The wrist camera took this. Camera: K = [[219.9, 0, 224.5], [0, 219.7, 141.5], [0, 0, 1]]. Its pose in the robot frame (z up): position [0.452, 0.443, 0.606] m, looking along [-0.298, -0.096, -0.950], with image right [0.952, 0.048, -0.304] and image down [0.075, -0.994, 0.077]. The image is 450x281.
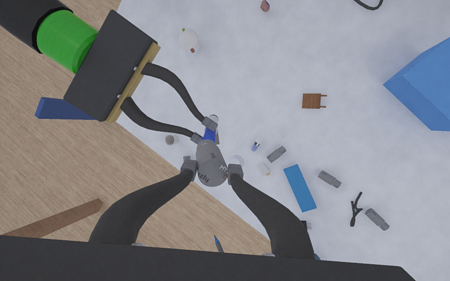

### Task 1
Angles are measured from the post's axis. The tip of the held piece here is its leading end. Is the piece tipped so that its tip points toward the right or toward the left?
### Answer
Its tip points toward the left.
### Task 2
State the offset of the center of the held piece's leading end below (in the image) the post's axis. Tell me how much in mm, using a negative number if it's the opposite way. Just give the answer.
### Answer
-0.7
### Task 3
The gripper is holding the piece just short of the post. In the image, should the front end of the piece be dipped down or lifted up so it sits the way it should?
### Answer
down
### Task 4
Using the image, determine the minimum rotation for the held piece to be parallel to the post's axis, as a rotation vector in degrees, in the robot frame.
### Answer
[-4, -9, 0]
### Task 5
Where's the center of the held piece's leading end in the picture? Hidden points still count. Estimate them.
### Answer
(206, 149)
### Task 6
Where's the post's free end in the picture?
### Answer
(208, 142)
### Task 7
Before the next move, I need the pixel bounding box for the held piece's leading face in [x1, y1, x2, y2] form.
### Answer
[196, 139, 216, 158]
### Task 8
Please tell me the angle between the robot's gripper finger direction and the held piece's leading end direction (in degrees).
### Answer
10°
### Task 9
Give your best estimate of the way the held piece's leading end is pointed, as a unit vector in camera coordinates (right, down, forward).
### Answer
[-0.17, -0.30, 0.94]
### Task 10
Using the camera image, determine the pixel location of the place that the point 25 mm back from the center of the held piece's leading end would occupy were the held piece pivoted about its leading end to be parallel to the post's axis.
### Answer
(204, 157)
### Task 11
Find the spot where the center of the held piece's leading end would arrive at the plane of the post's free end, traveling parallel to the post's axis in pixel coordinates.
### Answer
(208, 141)
